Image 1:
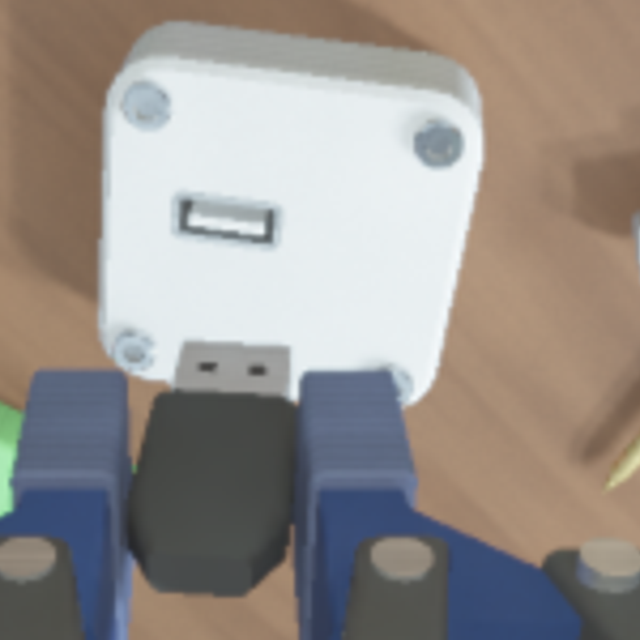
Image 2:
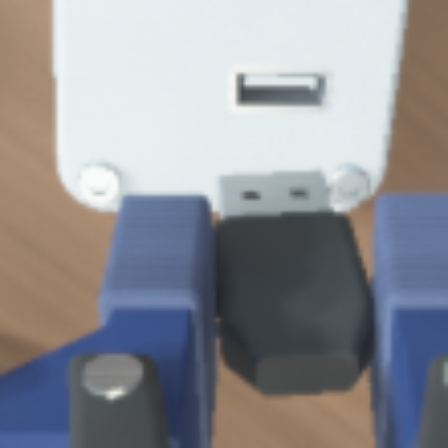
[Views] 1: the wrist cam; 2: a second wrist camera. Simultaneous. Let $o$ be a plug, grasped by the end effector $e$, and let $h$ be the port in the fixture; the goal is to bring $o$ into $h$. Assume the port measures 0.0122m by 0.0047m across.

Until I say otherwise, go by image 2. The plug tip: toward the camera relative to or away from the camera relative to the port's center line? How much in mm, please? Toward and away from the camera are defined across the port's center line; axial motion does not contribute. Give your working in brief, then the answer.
Image 2: tip at [270, 188], port at [280, 89]
Image 1: tip at [237, 358], port at [226, 221]
Let g be the gap along the axis, d the offset away from image 2's camera, and s the offset to the right in image 2
s ≈ -4.6 mm
In image 2 it looks 10.2 mm out along the axis: 0.41 g + 0.91 d + 0.03 s = 10.2
In image 1 it looks 13.6 mm out along the axis: 0.44 g - 0.79 d + 0.43 s = 13.6
Solving: g = 30.8 mm, d = -2.5 mm
Final answer: 2.5 mm toward
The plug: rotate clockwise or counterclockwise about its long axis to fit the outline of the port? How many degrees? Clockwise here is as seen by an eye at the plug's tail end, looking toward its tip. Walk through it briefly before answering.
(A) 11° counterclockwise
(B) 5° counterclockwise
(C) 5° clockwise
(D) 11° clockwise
Across its tip, its midline runs from [217, 191] to [322, 186]
Matched to the port, that would run from [217, 187] to [322, 190]
So it's rolled about 5° counterclockwise
Final answer: C
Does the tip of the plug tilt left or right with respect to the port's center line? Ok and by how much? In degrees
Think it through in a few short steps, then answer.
Tip at [270, 188]
30 mm back along its center line: [299, 336]
If it were straight, that would be at [307, 336]
The difference has a component of 7.6 px left
At about 10.62 px/mm, that's 7.6 / 10.62 = 0.7 mm
Its tail end leans asin(0.7 / 30) = 1° that way, so its tip points right
Final answer: 1° right
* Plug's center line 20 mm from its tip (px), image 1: [218, 466]
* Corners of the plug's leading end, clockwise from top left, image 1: [182, 337], [293, 343], [292, 379], [182, 373]
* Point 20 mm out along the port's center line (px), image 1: [204, 297]
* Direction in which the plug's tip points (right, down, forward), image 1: [0.11, -0.61, 0.78]
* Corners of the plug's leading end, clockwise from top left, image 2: [216, 173], [322, 168], [322, 203], [218, 209]
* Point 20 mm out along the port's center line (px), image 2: [301, 155]
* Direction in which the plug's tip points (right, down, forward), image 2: [-0.11, -0.56, 0.82]
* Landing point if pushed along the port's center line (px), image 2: [243, 82]
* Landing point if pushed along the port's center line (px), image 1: [266, 233]
